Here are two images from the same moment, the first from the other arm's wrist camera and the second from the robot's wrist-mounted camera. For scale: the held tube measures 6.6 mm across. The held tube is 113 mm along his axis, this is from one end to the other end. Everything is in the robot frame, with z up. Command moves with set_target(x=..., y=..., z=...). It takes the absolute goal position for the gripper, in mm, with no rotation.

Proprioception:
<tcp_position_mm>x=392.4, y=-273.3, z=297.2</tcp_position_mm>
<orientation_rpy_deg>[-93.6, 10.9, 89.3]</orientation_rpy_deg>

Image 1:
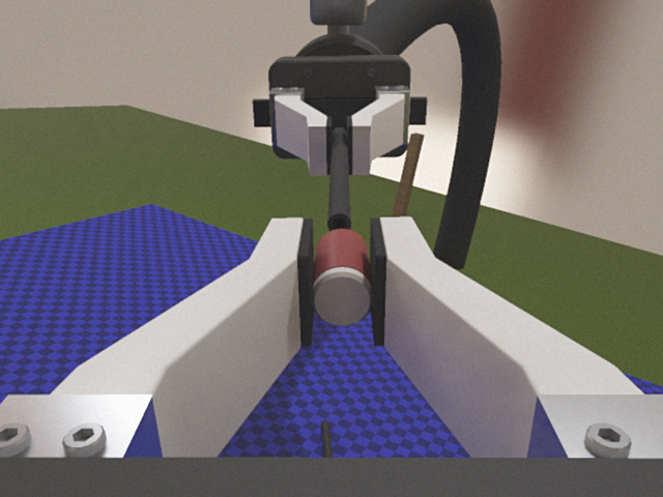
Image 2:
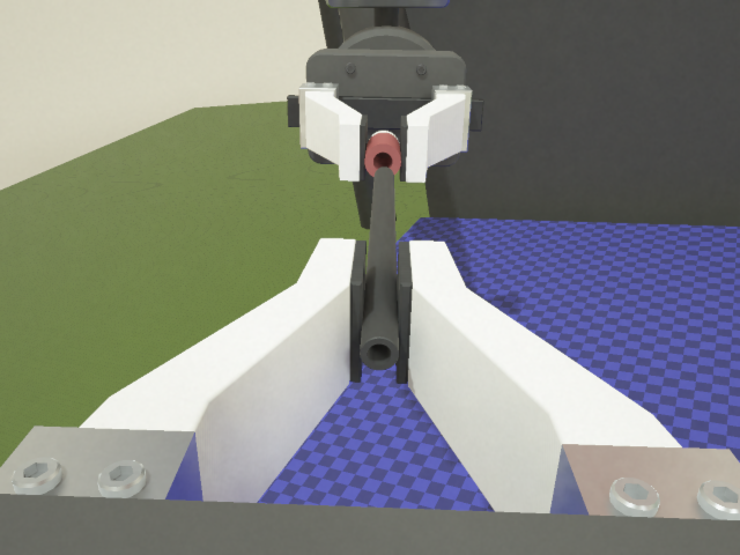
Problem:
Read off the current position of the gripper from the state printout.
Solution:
x=392.4, y=-273.3, z=297.2
